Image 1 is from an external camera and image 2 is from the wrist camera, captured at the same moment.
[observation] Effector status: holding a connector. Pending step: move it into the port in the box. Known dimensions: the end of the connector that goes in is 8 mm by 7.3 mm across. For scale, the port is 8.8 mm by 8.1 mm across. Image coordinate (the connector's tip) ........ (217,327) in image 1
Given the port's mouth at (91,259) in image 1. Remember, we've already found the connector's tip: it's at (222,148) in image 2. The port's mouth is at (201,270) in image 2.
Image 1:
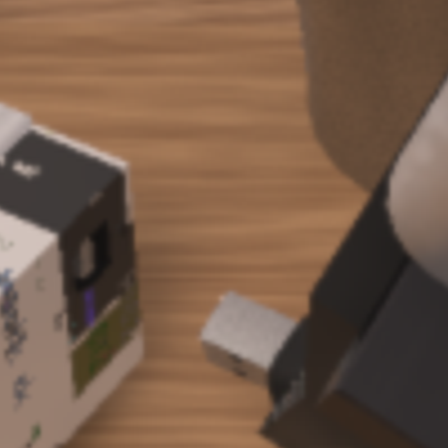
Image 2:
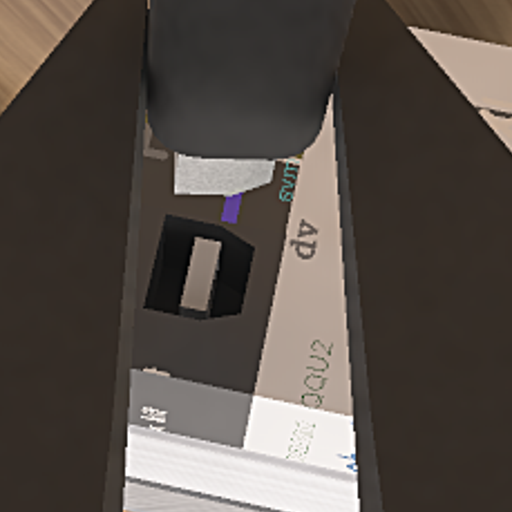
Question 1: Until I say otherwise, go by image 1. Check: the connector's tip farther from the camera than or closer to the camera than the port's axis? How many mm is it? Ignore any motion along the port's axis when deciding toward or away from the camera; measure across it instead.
1.5 mm farther

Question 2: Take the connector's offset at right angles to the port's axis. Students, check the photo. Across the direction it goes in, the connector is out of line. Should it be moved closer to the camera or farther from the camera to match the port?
Closer

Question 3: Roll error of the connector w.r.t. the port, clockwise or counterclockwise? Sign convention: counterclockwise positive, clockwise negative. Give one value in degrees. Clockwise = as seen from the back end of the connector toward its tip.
11
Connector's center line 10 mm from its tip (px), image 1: (281,357)
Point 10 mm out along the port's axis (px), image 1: (154,286)
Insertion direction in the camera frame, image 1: [-0.88, -0.35, 0.31]
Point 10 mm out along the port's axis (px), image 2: (206,223)
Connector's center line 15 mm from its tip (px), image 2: (237,57)
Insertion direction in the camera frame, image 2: [-0.02, 0.47, 0.88]
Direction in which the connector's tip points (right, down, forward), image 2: [-0.04, 0.47, 0.88]
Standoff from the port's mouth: 19.9 mm
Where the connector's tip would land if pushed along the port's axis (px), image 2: (210,248)
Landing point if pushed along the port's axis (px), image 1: (91,272)

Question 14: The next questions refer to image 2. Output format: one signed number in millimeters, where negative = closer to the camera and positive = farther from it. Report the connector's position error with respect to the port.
2.1

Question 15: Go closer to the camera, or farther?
Closer.

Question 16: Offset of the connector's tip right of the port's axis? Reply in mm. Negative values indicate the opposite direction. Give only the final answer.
0.6

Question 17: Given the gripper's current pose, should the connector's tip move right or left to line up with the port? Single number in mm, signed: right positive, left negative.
-0.6
